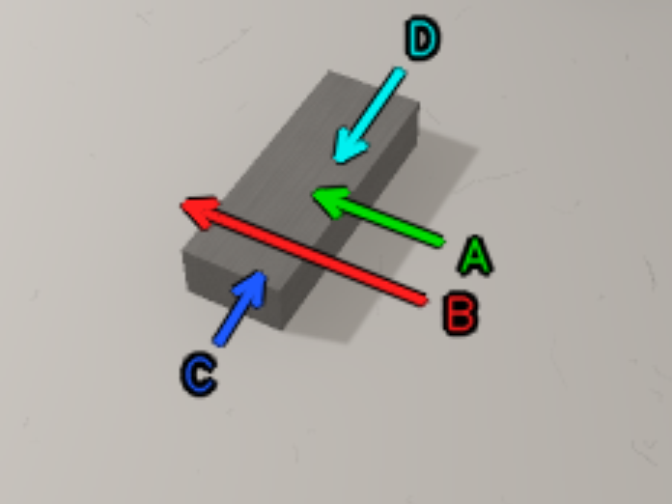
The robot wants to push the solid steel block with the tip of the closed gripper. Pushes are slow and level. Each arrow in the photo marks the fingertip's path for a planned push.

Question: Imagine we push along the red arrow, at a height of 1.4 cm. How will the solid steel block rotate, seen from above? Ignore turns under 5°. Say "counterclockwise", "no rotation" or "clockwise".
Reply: clockwise
